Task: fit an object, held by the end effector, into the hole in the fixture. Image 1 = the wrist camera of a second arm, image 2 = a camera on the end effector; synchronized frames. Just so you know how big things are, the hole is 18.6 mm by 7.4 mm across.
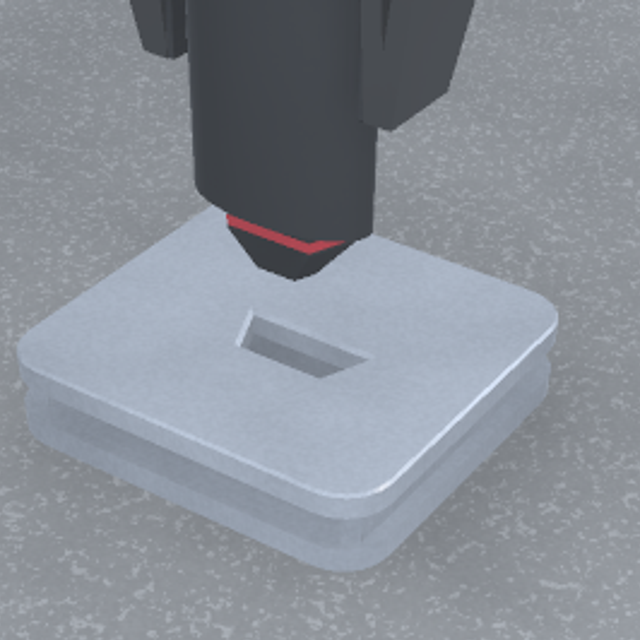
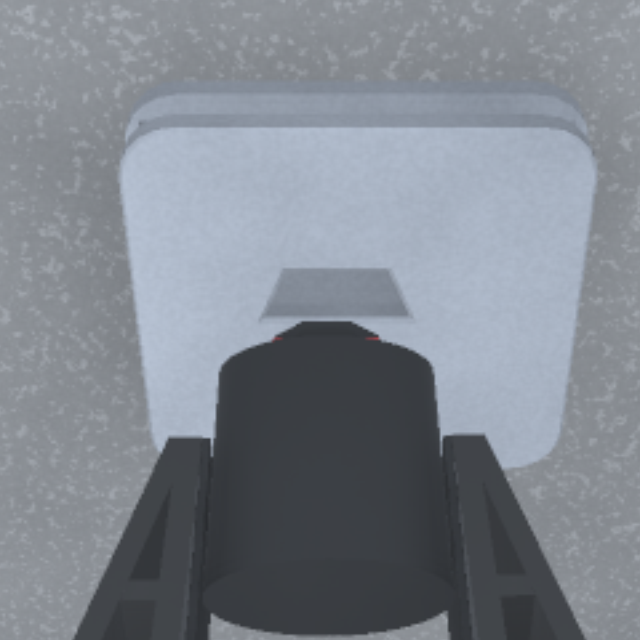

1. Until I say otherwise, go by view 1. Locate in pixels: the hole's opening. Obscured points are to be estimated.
x=295, y=346
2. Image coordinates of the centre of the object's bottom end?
x=282, y=269
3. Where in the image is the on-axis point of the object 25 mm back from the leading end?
x=281, y=51
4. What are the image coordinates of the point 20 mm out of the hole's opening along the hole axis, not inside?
x=295, y=195
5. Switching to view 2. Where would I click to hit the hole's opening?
x=337, y=296
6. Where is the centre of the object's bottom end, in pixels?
x=326, y=331
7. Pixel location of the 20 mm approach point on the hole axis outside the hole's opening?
x=339, y=399
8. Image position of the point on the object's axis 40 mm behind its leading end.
x=328, y=586
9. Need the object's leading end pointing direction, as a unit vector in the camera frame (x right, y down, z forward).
[-0.03, -0.69, 0.72]
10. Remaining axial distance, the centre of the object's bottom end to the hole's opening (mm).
13.3 mm
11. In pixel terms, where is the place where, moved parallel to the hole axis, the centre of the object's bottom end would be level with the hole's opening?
x=325, y=264
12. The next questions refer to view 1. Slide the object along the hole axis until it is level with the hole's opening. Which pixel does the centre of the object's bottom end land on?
x=283, y=366
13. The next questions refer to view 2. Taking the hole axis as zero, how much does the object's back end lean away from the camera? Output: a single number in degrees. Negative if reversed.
0
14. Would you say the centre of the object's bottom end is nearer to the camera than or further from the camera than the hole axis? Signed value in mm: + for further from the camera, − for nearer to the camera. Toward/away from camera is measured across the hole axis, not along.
-4.8
